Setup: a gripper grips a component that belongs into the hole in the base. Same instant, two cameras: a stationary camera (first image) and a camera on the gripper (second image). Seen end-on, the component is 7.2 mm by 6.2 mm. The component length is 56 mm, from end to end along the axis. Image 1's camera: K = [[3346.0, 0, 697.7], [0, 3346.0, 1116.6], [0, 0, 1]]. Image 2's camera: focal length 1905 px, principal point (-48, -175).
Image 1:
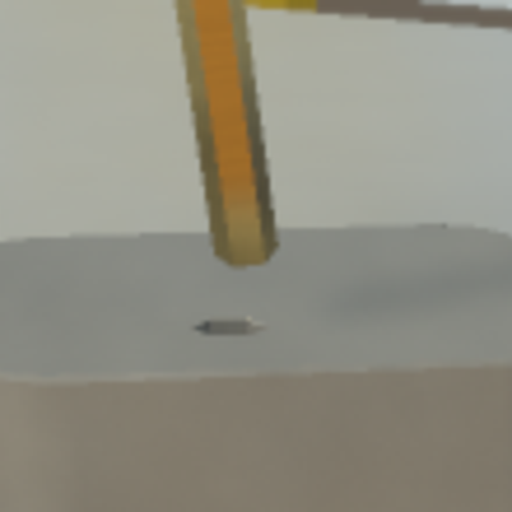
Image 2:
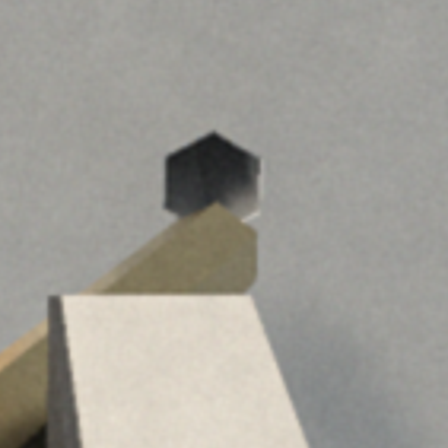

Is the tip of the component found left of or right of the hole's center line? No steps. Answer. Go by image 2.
Left
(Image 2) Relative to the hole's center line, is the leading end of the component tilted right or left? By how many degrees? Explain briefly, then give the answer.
Leading end at (215, 251)
30 mm back along its center line: (80, 367)
If it were straight, that would be at (248, 440)
The difference has a component of 153.1 px left
At about 17.37 px/mm, that's 153.1 / 17.37 = 8.8 mm
Its rear end leans asin(8.8 / 30) = 17° that way, so its leading end points right
Answer: Right, 17 degrees
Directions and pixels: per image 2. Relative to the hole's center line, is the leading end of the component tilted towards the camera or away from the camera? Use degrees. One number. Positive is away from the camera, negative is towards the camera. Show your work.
Leading end at (215, 251)
30 mm back along its center line: (80, 367)
If it were straight, that would be at (248, 440)
The difference has a component of 83.5 px towards the camera
At about 16.53 px/mm, that's 83.5 / 16.53 = 5.1 mm
Its rear end leans asin(5.1 / 30) = 10° that way, so its leading end points away from the camera
Answer: 10
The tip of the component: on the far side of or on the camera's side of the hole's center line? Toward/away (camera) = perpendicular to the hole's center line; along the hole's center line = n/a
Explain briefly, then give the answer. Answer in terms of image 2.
Image 2: leading end at (215, 251), hole at (212, 184)
Image 1: leading end at (246, 251), hole at (230, 327)
Let g be the gap along the axis, d the offset away from image 2's camera, and s the offset to the right in image 2
s ≈ -0.7 mm
In image 2 it looks 4.7 mm out along the axis: 0.33 g + 0.95 d + 0.01 s = 4.7
In image 1 it looks 8.1 mm out along the axis: 0.97 g + 0.06 d + 0.23 s = 8.1
Solving: g = 8.4 mm, d = 2.0 mm
Answer: Far side
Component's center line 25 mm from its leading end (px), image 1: (215, 43)
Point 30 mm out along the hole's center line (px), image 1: (215, 48)
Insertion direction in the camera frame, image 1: [-0.01, 0.89, 0.45]
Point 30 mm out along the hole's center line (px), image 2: (242, 344)
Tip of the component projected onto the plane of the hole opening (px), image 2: (208, 211)
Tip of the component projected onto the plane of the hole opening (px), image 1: (250, 326)
